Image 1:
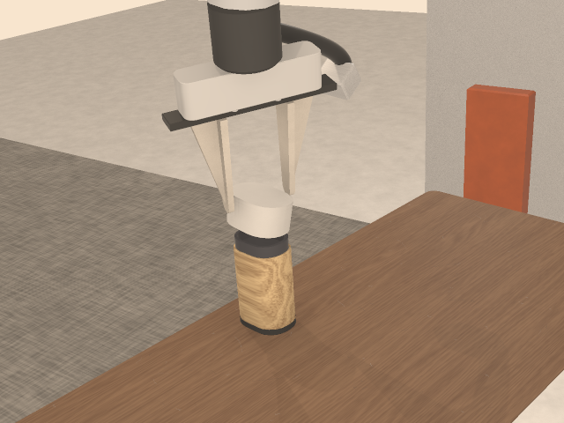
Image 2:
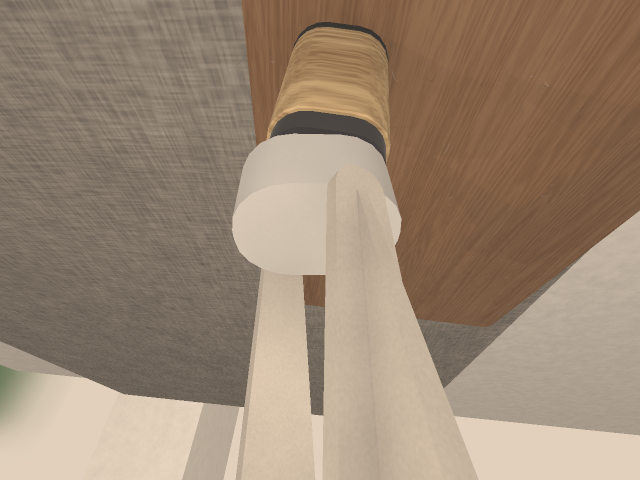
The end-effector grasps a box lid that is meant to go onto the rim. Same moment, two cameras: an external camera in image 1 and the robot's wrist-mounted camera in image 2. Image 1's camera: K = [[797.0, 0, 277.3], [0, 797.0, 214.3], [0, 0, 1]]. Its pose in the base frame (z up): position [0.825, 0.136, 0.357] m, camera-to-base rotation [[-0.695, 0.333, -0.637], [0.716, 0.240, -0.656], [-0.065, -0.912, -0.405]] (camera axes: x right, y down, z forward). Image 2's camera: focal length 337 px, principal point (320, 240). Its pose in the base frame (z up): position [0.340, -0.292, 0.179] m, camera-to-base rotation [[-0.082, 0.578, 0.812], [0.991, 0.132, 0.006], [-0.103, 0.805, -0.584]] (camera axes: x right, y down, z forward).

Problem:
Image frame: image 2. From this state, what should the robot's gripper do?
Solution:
Tilt the box lid's tail end 7 deg to the left and 8 deg away from the viewer, pivoting on its leading end. Turn it 3 deg clockwise, as seen from its tail end. Move the box lid 2.7 mm to the right. Then push it straight on.

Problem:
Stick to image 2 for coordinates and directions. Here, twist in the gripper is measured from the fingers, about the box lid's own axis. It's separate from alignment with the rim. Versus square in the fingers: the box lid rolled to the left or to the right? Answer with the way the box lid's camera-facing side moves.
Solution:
left

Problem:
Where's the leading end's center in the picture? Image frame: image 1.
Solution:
(257, 224)

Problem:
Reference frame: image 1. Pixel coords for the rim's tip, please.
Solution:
(261, 235)

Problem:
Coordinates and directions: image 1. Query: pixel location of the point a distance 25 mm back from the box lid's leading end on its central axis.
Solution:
(261, 195)

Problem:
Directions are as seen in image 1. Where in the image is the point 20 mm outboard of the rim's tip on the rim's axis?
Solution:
(259, 213)

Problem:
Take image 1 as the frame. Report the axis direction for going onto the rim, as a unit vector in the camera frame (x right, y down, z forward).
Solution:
[0.06, 0.91, 0.41]

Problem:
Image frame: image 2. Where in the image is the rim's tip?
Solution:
(325, 167)

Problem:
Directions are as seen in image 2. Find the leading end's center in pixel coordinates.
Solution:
(315, 184)

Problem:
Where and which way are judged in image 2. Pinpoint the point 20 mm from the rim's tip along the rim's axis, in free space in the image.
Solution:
(319, 206)

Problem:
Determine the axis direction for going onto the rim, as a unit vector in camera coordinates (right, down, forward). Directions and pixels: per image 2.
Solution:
[0.10, -0.81, 0.58]

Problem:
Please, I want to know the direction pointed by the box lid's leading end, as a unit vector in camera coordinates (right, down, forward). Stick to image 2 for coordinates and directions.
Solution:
[-0.03, -0.73, 0.68]

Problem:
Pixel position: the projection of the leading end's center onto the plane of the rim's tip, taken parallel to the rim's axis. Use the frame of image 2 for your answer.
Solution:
(318, 167)

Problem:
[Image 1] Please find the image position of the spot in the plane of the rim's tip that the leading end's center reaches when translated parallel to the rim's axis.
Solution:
(258, 234)
